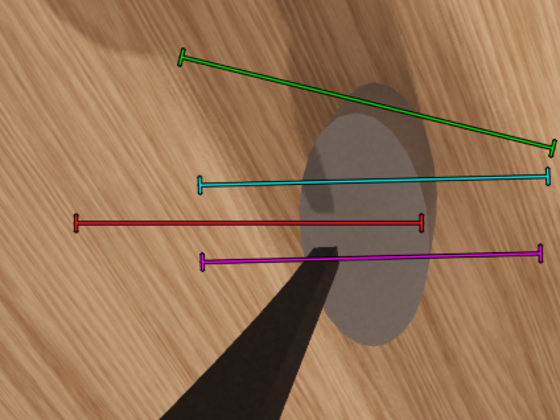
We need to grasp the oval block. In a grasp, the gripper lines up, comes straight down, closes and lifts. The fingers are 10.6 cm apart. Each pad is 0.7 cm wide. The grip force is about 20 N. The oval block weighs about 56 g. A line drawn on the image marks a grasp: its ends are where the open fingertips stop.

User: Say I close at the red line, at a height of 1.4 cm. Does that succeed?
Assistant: No.
